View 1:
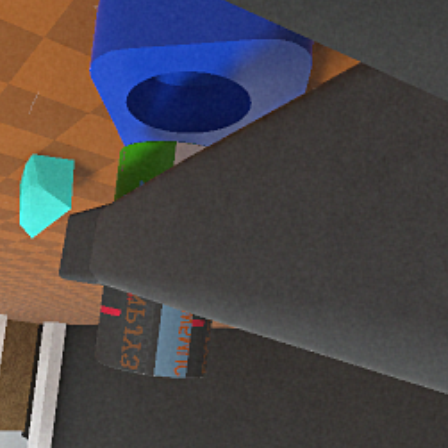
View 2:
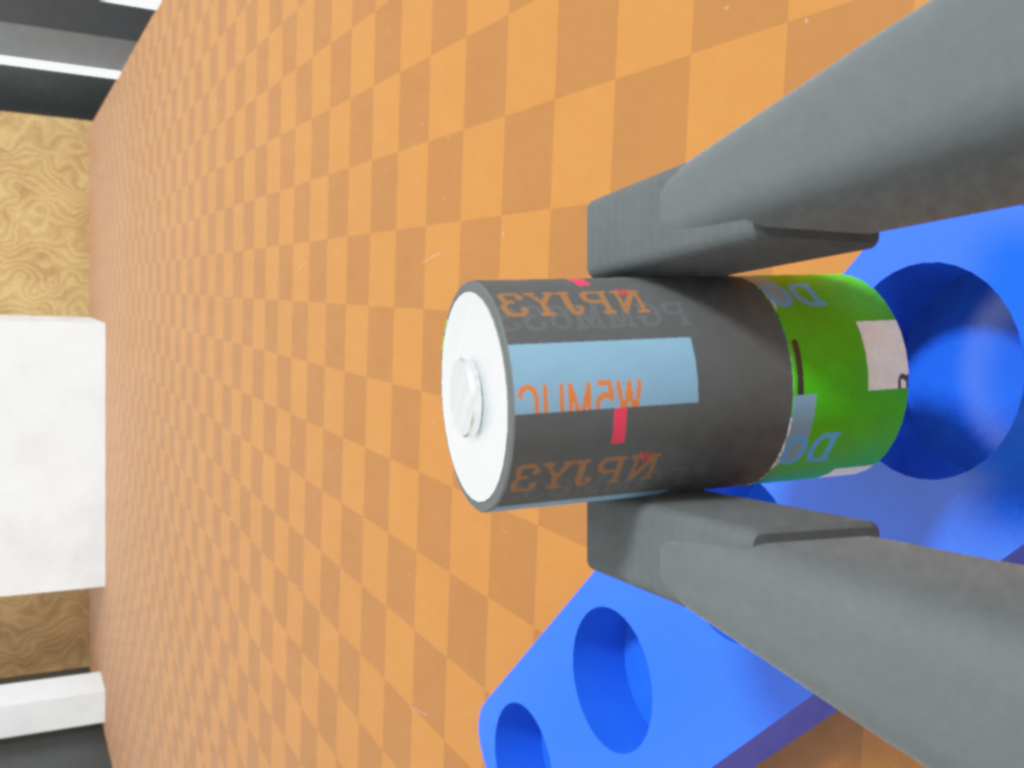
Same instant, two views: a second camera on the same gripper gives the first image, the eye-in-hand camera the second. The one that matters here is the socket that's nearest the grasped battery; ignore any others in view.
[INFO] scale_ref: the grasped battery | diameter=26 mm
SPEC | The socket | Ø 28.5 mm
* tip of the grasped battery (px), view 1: (174, 156)
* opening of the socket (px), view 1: (187, 105)
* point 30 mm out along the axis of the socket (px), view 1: (176, 230)
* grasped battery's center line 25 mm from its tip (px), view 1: (161, 260)
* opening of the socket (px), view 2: (922, 371)
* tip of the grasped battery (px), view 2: (838, 374)
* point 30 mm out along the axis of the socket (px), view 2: (747, 371)
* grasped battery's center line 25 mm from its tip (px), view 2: (668, 384)
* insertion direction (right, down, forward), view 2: [0.88, -0.01, 0.47]
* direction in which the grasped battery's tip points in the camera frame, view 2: [0.94, -0.05, 0.34]
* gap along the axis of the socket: 11.0 mm
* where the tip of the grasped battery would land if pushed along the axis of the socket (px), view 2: (897, 374)
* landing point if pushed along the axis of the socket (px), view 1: (178, 113)

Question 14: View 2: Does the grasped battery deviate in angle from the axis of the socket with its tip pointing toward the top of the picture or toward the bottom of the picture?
up

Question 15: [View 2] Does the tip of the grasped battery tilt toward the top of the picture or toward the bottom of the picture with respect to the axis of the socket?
up

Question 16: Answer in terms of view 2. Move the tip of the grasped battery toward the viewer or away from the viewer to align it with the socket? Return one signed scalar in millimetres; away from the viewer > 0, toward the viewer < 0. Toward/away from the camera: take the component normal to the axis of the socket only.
-4.1

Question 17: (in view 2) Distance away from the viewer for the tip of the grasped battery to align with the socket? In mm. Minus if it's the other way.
-4.1

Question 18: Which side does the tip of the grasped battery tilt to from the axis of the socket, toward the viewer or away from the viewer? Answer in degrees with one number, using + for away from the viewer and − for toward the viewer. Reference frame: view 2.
-8

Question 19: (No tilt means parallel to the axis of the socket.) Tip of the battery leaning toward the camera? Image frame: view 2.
Yes
